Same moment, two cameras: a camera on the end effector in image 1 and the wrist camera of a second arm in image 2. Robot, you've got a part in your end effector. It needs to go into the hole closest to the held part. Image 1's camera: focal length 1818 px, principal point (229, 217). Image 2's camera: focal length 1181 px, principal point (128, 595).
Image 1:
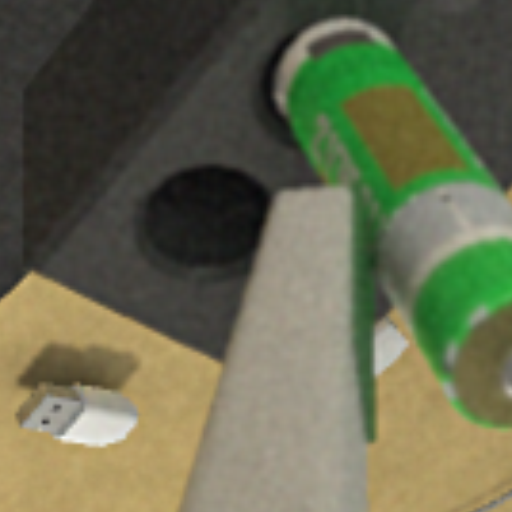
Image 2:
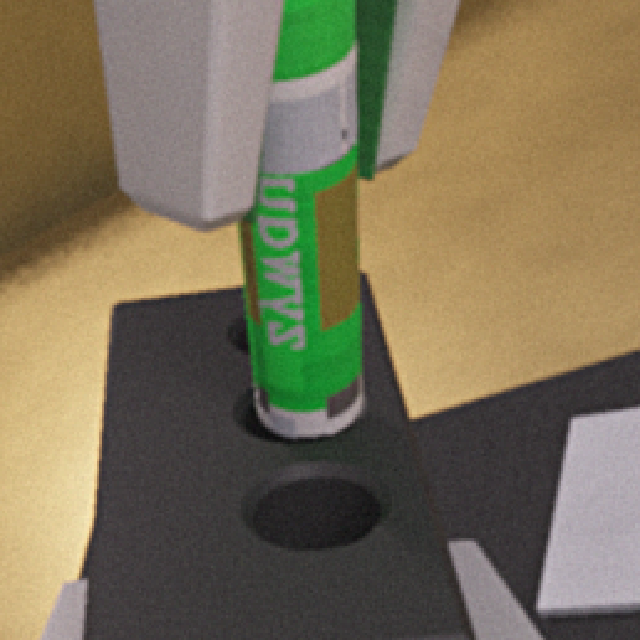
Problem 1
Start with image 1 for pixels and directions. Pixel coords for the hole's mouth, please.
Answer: (330, 88)
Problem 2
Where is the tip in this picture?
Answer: (336, 76)
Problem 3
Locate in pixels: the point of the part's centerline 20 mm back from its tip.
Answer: (408, 187)
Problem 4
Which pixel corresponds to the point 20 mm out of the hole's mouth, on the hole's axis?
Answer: (366, 235)
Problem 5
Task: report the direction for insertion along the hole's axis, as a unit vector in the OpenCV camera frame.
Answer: [-0.09, -0.61, 0.78]
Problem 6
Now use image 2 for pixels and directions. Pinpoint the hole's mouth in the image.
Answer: (299, 406)
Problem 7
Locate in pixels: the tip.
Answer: (309, 404)
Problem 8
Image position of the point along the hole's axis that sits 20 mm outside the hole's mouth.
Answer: (286, 219)
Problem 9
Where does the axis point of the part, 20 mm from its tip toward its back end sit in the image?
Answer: (298, 236)
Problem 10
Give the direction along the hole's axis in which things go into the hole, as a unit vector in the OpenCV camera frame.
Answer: [0.15, 0.76, 0.63]
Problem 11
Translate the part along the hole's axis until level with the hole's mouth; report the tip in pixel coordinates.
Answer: (310, 413)
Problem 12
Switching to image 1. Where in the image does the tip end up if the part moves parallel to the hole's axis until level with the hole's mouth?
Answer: (334, 69)
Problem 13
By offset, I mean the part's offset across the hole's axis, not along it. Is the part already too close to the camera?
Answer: Yes
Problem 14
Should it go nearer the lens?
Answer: No
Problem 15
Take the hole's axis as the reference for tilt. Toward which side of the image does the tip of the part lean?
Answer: Left
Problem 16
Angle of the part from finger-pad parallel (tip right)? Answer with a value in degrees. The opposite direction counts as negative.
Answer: -17
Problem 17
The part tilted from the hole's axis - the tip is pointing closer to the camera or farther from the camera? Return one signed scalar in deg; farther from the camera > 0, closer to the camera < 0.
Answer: 7
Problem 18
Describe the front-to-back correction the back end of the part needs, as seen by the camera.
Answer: Leaning away from the camera
